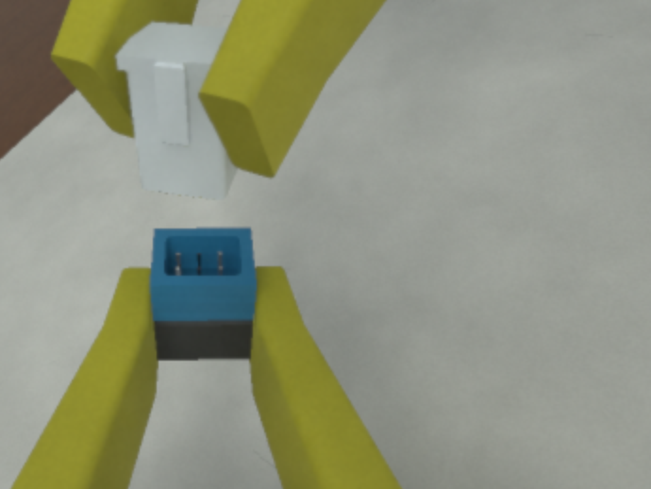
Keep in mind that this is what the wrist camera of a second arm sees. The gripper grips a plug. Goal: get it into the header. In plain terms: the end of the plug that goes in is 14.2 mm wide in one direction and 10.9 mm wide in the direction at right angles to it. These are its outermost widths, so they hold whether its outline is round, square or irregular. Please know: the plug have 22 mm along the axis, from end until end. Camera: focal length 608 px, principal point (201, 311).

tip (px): (191, 177)
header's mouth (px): (202, 255)
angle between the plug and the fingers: 57°
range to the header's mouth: 12.0 cm
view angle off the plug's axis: 55°
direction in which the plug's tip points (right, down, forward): [0.03, 0.68, 0.73]
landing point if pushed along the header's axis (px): (193, 271)
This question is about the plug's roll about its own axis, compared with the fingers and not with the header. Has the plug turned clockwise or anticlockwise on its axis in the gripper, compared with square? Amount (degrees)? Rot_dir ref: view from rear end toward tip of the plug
anticlockwise, 13°
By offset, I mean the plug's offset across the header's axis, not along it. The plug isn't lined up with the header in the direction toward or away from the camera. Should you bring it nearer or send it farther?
Farther
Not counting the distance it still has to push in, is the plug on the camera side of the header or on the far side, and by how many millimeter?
On the camera side, 4.7 mm.
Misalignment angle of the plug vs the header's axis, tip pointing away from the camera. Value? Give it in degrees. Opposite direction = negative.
0
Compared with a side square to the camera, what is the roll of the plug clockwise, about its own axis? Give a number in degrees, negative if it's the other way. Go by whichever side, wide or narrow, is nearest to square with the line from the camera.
18
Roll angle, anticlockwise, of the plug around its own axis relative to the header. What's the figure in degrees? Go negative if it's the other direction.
-16
